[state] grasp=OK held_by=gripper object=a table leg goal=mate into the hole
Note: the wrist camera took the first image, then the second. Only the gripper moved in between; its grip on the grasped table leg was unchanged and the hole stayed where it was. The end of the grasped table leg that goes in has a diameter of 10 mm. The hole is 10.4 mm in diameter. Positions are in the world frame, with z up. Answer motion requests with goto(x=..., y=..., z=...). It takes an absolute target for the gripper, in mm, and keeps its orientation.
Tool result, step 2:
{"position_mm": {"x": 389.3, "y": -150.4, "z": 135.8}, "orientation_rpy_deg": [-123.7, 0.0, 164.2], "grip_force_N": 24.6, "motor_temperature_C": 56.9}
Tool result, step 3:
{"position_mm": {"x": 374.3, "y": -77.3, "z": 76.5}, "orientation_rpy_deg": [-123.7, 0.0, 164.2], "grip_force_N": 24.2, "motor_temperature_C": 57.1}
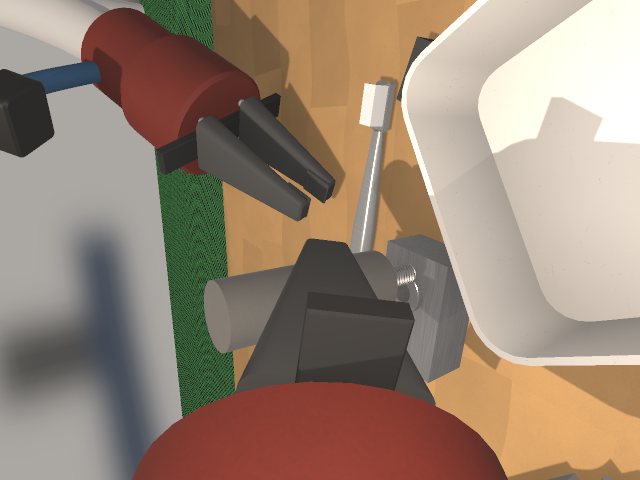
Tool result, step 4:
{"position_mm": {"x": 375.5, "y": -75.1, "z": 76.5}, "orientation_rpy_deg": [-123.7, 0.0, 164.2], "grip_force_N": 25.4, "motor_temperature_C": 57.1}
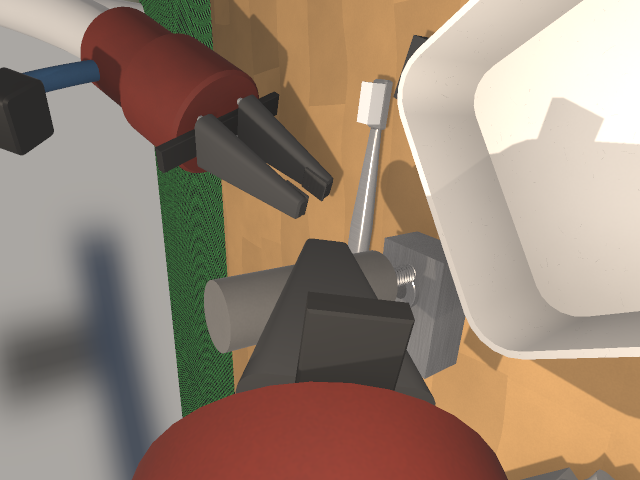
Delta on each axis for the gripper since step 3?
{"x": 1.2, "y": 2.2, "z": 0.0}

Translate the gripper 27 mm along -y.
goto(x=375.5, y=-102.1, z=76.5)
